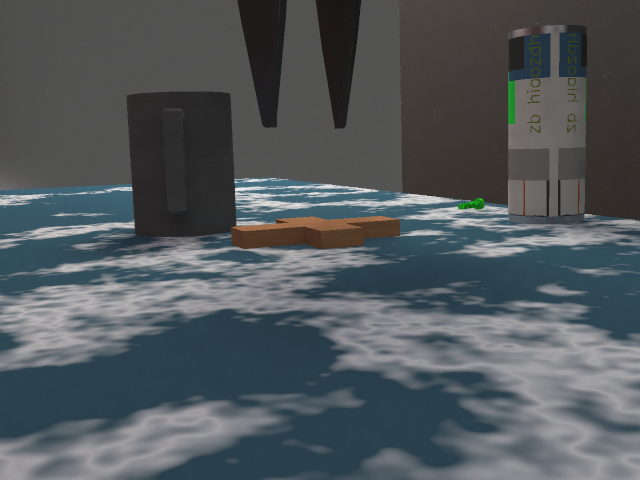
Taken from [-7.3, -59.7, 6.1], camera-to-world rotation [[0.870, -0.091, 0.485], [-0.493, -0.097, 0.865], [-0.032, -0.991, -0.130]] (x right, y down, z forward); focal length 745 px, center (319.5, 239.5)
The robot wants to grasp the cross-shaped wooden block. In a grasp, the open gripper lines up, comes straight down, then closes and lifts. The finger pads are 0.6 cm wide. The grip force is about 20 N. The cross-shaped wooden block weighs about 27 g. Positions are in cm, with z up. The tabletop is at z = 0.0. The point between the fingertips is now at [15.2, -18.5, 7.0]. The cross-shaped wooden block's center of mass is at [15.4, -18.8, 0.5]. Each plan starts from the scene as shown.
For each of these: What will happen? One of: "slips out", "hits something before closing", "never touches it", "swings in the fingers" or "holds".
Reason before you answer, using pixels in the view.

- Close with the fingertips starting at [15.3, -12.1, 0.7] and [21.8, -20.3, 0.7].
Open fingertips: [269, 221] and [412, 222]
Their height above the table: 0.7 cm
Way in: clear.
The fingers overlap it by 0.4 cm from their tips.
They meet a corner or a slope.
That's too steep for friction to hold.
Answer: slips out

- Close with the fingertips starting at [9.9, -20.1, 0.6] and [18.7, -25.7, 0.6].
Open fingertips: [244, 241] and [425, 236]
Their height above the table: 0.6 cm
Way in: clear.
The fingers overlap it by 0.5 cm from their tips.
They meet a corner or a slope.
That's too steep for friction to hold.
Answer: slips out

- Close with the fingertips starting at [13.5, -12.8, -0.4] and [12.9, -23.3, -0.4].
Open fingertips: [250, 239] and [318, 257]
Their height above the table: -0.4 cm
Way in: a finger hits the table at [254, 234].
Answer: hits something before closing

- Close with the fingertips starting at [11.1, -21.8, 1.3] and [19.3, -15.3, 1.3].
Open fingertips: [276, 228] and [340, 211]
Their height above the table: 1.3 cm
Way in: clear.
Between the pads: nothing. They close 0.3 cm short of it.
Answer: never touches it

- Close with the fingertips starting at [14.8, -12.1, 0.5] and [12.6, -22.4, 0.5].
Open fingertips: [262, 224] and [303, 241]
Their height above the table: 0.5 cm
Way in: clear.
The fingers overlap it by 0.6 cm from their tips.
Width at the pads: 5.4 cm
Once gripped, the pads press on it about 5° from head-on.
Weight: about 27 g
Center of mass: [316, 231], 2.1 cm horizontally from the middle of where it's gripped
The pads can hold that.
Answer: holds

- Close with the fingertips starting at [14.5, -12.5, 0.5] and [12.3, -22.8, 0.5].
Open fingertips: [261, 225] and [302, 243]
Their height above the table: 0.5 cm
Way in: clear.
The fingers overlap it by 0.6 cm from their tips.
Width at the pads: 2.6 cm
Once gripped, the pads press on it head-on.
Weight: about 27 g
Center of mass: [316, 231], 2.2 cm horizontally from the middle of where it's gripped
The pads can hold that.
Answer: holds

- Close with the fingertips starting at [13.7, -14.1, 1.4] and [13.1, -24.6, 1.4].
Open fingertips: [260, 215] and [331, 228]
Their height above the table: 1.4 cm
Way in: clear.
Between the pads: nothing. They close 0.3 cm short of it.
Answer: never touches it
